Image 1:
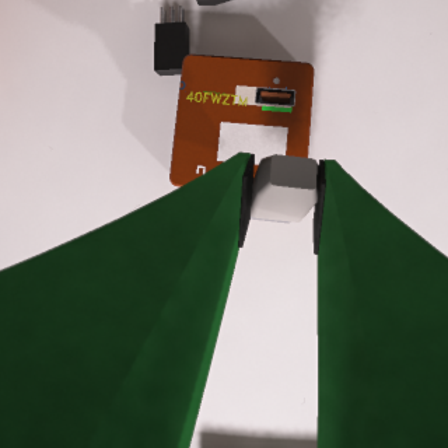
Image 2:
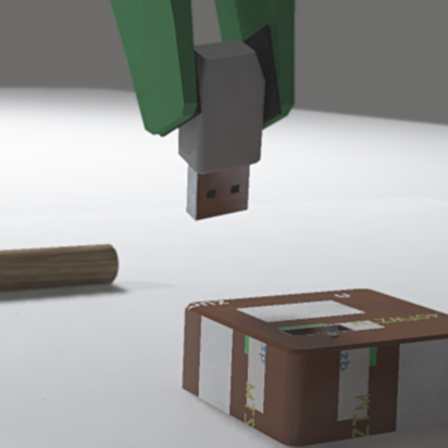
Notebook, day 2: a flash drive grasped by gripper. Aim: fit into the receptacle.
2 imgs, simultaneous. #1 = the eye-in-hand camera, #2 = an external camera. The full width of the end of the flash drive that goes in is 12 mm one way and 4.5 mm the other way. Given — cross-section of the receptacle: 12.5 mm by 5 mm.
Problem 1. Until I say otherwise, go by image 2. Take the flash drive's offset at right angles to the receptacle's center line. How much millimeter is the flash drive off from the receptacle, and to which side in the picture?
20.0 mm to the left
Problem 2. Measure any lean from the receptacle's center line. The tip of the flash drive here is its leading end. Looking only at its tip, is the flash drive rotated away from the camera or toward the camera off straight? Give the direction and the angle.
Away from the camera, 21°
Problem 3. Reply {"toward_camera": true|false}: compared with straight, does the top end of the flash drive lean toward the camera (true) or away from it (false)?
{"toward_camera": true}
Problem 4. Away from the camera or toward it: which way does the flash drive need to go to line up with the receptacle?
toward
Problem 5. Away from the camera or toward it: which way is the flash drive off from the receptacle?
away
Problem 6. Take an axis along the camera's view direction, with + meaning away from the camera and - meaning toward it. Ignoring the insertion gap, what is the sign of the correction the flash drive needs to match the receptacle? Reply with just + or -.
-
